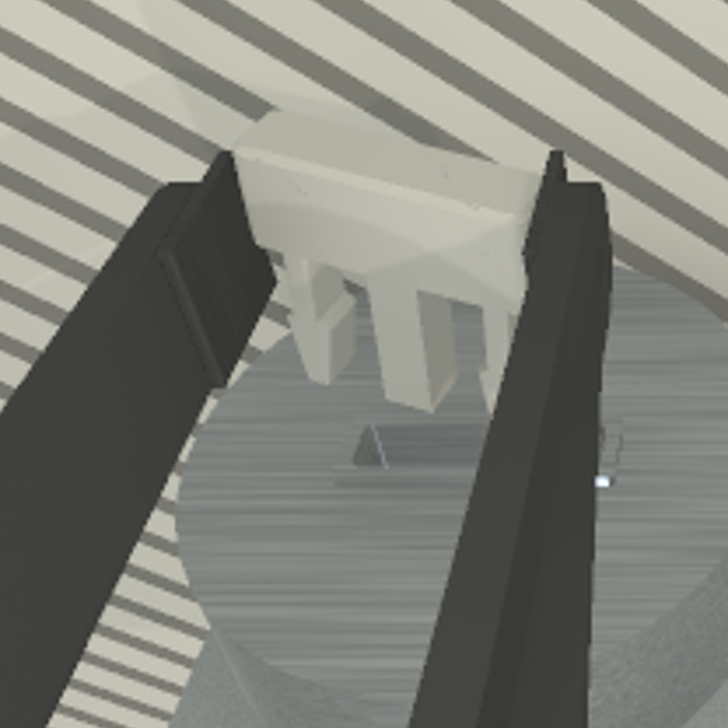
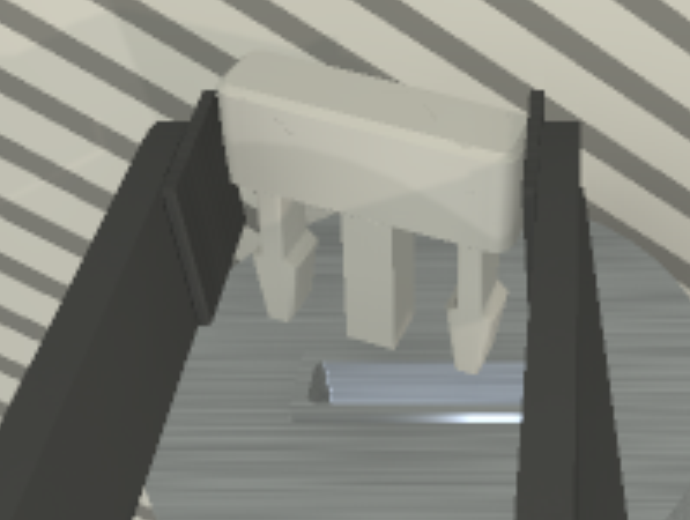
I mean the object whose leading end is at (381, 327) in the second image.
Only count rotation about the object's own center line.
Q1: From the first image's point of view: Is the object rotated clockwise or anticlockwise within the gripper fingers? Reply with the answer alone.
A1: Clockwise

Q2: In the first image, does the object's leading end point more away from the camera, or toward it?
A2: Away

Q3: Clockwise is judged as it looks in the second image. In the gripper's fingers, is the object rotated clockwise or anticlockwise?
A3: Clockwise
